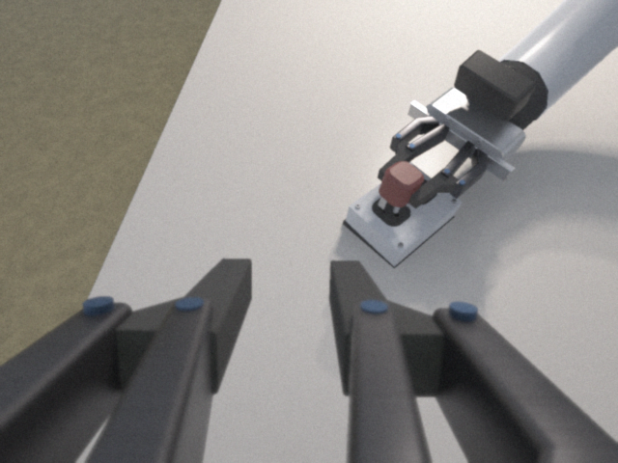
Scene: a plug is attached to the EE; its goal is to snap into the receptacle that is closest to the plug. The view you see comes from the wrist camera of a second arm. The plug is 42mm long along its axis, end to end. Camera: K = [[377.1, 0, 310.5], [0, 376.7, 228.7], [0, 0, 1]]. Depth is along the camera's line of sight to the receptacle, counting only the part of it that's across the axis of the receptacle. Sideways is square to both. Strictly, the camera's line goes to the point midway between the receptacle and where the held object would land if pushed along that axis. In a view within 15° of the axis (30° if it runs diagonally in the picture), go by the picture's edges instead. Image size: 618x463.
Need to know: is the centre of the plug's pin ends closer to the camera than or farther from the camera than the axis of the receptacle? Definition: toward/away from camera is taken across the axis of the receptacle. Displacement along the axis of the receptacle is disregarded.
closer

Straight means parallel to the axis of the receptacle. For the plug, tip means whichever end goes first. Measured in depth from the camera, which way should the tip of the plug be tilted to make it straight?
Away from the camera

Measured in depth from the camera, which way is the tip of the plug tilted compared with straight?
Toward the camera

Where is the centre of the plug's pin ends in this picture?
(390, 207)

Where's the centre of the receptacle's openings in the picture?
(391, 210)

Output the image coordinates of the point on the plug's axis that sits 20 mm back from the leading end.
(397, 191)

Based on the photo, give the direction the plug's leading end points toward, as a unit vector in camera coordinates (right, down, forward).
[-0.12, 0.59, 0.80]

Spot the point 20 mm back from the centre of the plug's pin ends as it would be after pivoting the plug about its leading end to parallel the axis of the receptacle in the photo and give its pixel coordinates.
(395, 193)

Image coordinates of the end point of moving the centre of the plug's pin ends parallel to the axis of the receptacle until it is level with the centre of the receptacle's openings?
(388, 212)

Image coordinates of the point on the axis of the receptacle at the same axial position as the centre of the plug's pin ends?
(393, 204)

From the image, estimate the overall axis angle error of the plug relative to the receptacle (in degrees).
6
